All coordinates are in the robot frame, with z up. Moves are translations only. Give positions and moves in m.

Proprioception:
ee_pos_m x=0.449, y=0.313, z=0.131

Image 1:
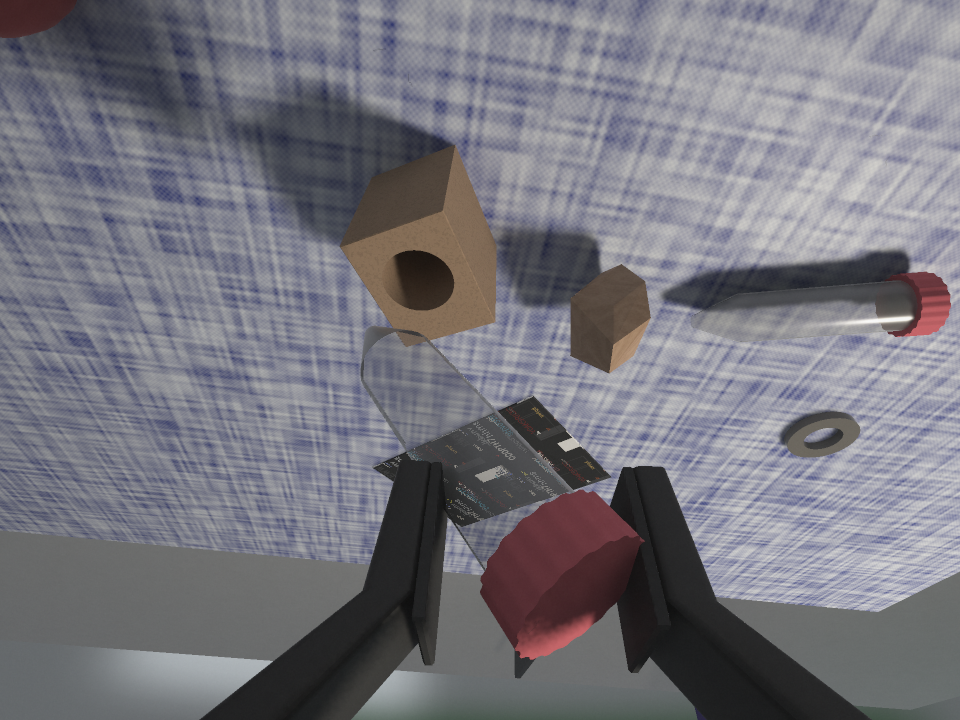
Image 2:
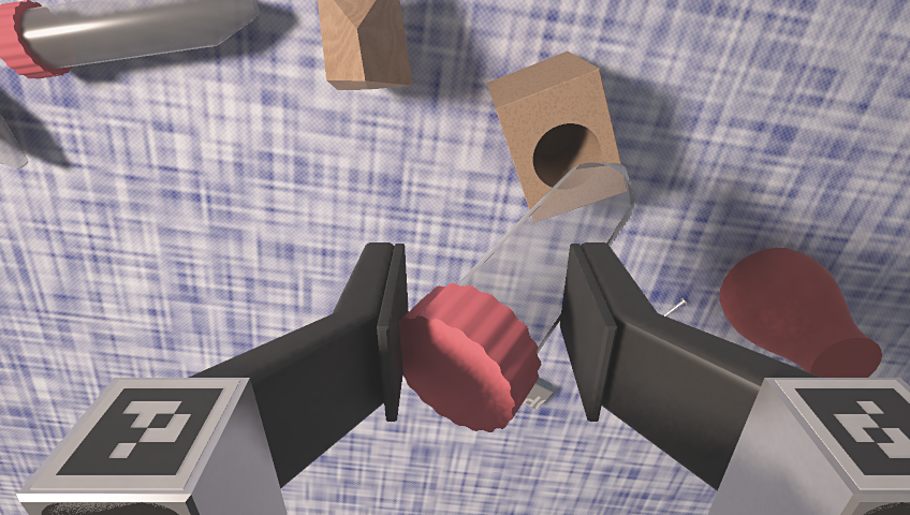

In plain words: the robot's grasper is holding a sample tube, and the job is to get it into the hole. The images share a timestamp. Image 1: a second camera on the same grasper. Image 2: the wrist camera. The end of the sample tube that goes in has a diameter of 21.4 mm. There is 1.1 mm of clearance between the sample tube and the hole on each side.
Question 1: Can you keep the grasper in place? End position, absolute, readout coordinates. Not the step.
x=0.449, y=0.313, z=0.131

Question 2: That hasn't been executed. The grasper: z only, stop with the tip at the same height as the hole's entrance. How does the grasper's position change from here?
x=0.000, y=0.000, z=-0.023
